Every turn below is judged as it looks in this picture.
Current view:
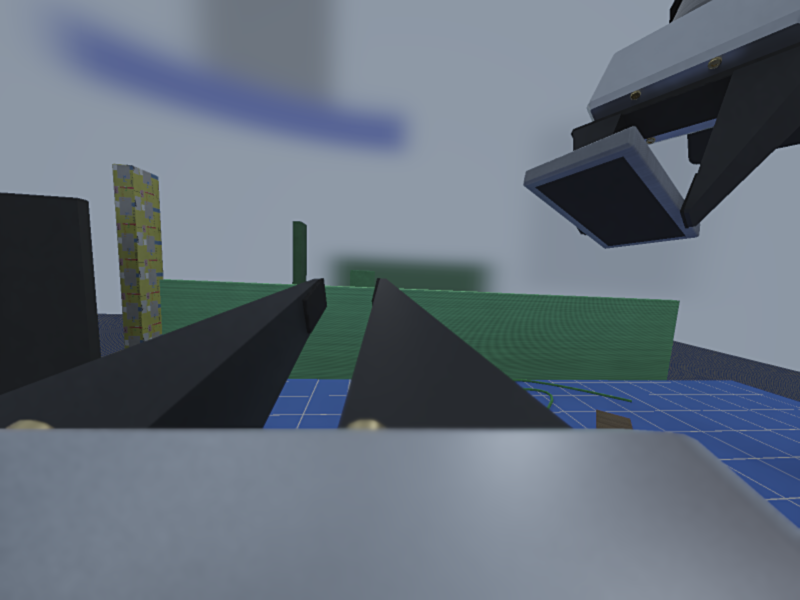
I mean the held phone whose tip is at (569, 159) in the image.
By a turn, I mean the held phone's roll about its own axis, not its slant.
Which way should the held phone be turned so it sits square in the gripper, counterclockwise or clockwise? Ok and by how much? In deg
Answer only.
clockwise, 7°
